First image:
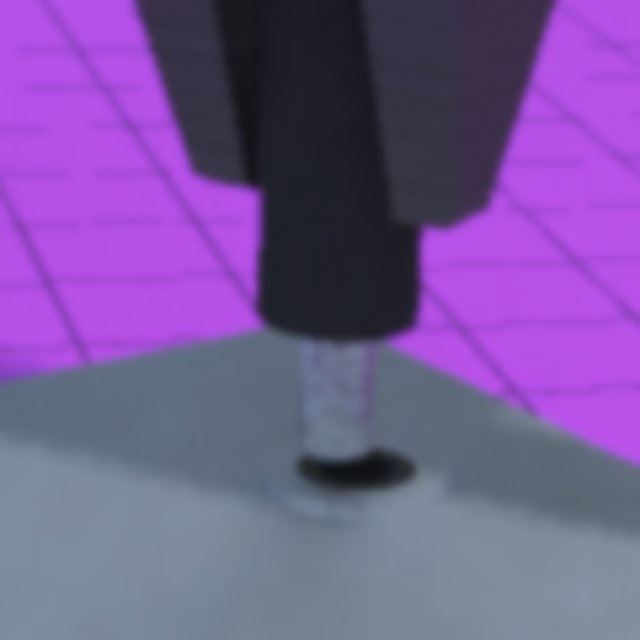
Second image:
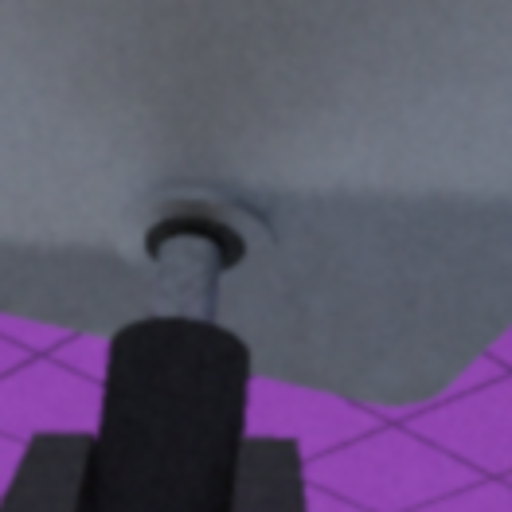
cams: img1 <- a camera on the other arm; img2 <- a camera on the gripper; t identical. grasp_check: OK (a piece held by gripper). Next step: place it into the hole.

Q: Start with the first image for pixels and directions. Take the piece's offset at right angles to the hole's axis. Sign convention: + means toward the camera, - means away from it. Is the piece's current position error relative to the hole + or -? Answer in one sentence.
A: The error is +.
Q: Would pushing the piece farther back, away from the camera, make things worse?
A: No
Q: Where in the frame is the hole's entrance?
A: (356, 468)
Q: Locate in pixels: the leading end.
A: (335, 454)
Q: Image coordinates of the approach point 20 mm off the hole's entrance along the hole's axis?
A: (362, 216)
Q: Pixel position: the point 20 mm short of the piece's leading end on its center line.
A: (341, 197)
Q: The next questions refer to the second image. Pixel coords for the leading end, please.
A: (190, 246)
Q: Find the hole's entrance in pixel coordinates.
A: (194, 245)
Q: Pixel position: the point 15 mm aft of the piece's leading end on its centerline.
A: (175, 395)
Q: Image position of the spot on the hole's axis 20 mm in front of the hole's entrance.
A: (175, 442)
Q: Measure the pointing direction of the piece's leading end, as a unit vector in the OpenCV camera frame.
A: [0.01, -0.85, 0.53]
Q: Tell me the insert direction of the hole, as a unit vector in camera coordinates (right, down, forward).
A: [0.01, -0.85, 0.53]
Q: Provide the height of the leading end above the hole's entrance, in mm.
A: 2
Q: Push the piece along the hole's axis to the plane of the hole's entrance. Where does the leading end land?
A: (193, 225)
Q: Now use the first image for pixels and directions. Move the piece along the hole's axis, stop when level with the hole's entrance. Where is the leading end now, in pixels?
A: (334, 481)
